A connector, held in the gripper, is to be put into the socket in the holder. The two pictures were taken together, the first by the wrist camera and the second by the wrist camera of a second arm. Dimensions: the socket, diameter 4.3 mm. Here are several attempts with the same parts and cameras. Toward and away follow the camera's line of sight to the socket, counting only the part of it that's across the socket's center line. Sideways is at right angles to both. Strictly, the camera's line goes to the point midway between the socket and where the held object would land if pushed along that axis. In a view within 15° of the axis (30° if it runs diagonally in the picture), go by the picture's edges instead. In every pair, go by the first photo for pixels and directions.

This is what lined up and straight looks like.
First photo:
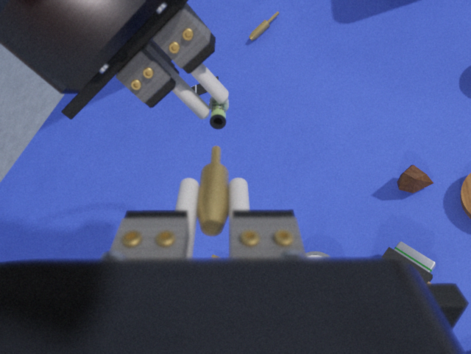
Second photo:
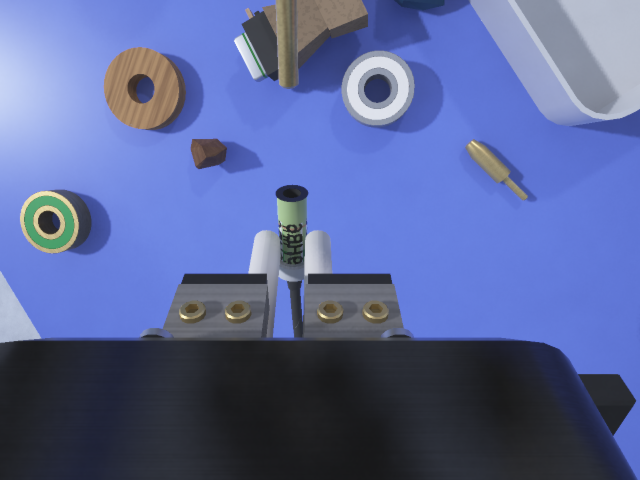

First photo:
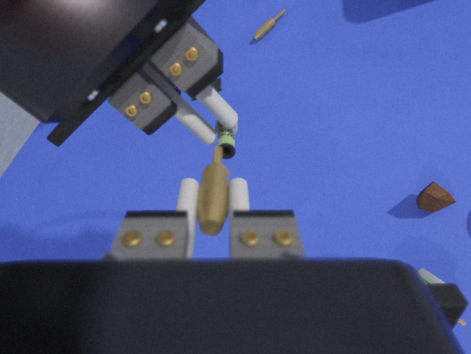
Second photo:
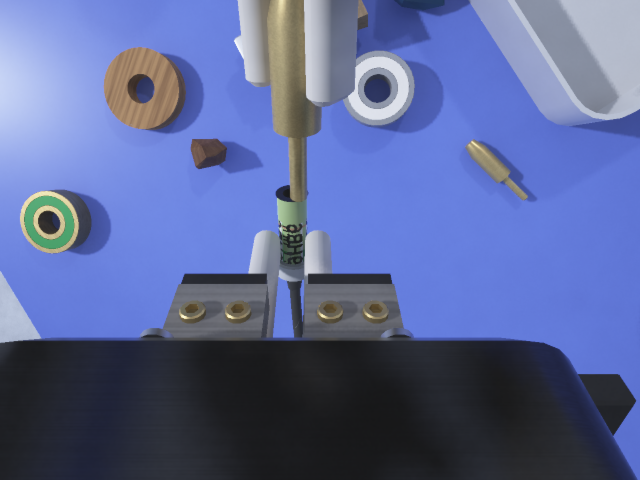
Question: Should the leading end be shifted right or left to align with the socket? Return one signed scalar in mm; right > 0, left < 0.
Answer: 3.2
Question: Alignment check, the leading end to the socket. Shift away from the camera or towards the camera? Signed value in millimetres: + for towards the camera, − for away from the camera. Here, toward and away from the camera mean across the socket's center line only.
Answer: -0.9
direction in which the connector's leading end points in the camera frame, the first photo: [0.02, -0.55, 0.83]

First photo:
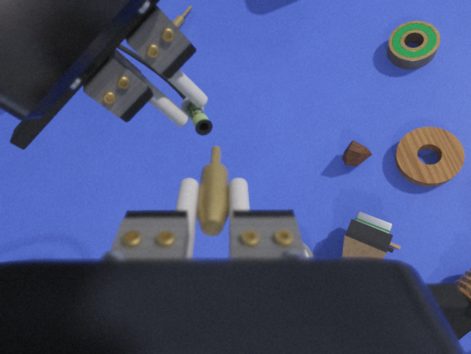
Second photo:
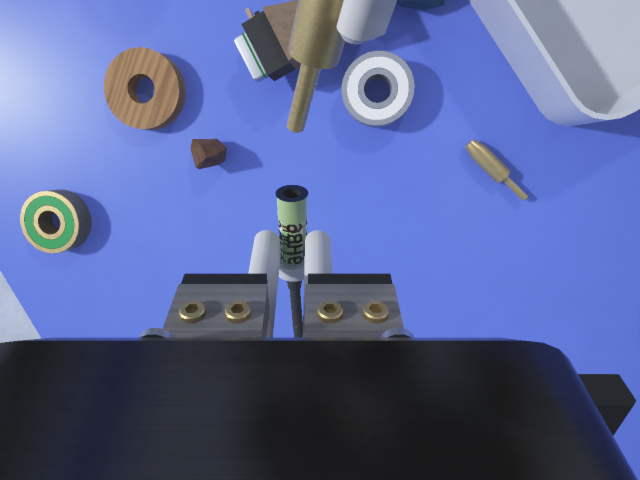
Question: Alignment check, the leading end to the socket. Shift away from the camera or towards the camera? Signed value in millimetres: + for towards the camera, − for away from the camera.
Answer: 2.9
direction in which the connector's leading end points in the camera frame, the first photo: [-0.01, -0.56, 0.83]

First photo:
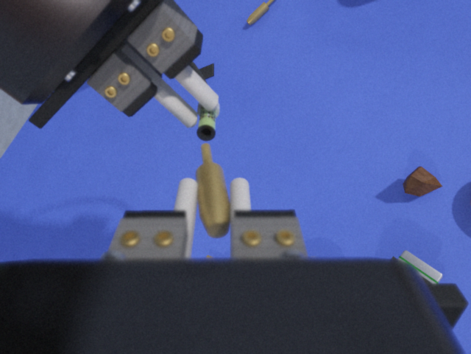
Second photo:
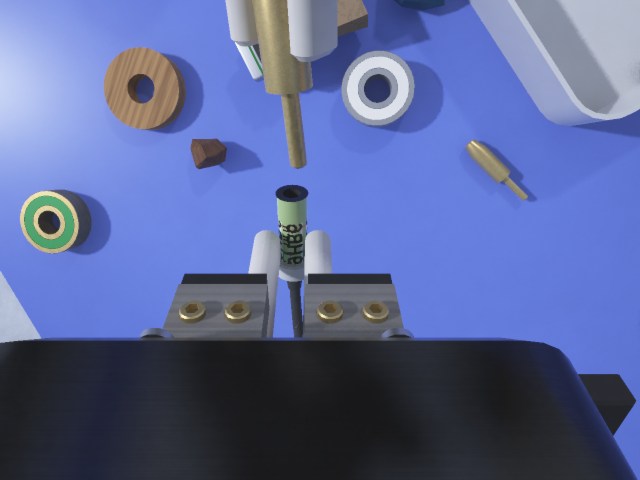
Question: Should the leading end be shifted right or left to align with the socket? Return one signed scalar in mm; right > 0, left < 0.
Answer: -0.3
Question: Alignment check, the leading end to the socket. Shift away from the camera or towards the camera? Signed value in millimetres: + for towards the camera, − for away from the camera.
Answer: 2.6
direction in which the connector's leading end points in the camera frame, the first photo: [-0.14, -0.60, 0.79]
